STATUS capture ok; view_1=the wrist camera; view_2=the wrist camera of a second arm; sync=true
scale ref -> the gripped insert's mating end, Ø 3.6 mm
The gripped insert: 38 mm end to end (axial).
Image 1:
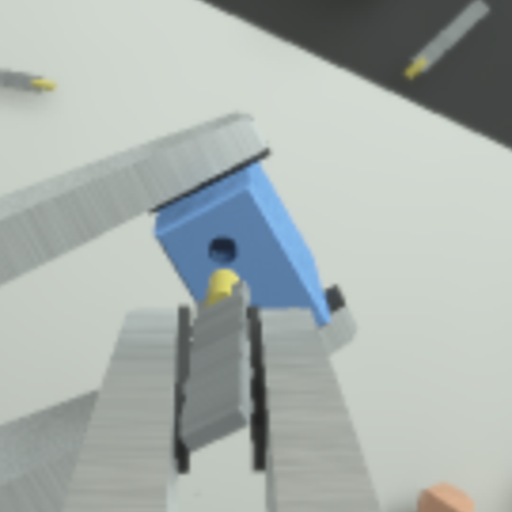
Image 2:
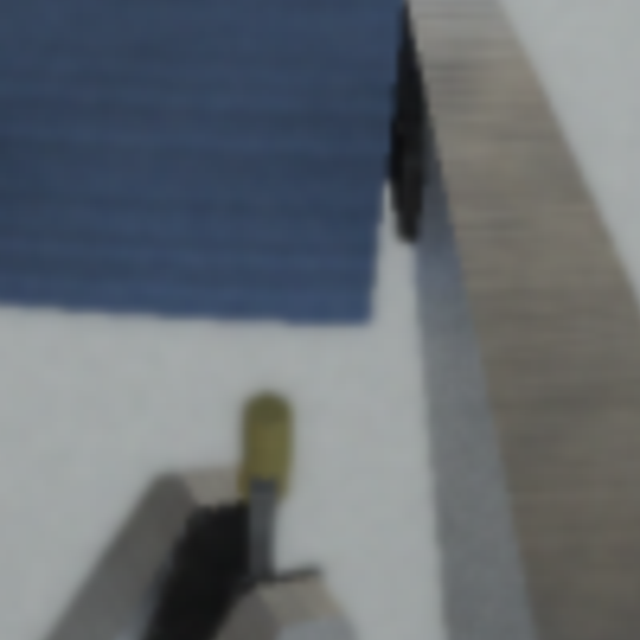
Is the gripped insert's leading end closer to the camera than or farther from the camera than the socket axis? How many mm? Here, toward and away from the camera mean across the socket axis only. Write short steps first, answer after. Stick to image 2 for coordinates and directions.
Image 2: tip at [267, 407], socket at [266, 253]
Image 1: tip at [223, 282], socket at [222, 250]
Let g be the gap along the axis, d the offset away from image 2's camera, and s the offset to the right in image 2
s ≈ 0.6 mm
In image 2 it looks 10.3 mm out along the axis: 0.74 g - 0.67 d = 10.3
In image 1 it looks 0.0 mm across the axis (right is positive): 0.88 d - 0.48 s = 0.0
Solving: g = 14.2 mm, d = 0.3 mm
Answer: 0.3 mm farther
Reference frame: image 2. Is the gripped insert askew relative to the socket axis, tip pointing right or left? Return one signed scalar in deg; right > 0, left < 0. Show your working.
Tip at [267, 407]
10 mm back along its center line: [264, 506]
If it were straight, that would be at [262, 503]
The difference has a component of 2.2 px right
At about 14.9 px/mm, that's 2.2 / 14.9 = 0.1 mm
Its rear end leans asin(0.1 / 10) = 1° that way, so its tip points left
Answer: -1
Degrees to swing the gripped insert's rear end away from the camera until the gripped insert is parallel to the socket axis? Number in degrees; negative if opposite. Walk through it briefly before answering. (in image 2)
Tip at [267, 407]
10 mm back along its center line: [264, 506]
If it were straight, that would be at [262, 503]
The difference has a component of 2.6 px closer to the camera
At about 10.8 px/mm, that's 2.6 / 10.8 = 0.2 mm
Its rear end leans asin(0.2 / 10) = 1° that way, so its tip points farther from the camera
Answer: 1
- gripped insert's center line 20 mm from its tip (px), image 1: [219, 350]
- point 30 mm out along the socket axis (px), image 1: [225, 340]
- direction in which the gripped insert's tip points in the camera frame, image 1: [0.00, -0.07, 1.00]
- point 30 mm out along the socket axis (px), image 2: [250, 557]
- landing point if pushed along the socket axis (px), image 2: [276, 250]
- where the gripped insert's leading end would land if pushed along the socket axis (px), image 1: [223, 245]
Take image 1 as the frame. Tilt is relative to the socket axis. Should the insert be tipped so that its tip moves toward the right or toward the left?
Its tip should move toward the left.
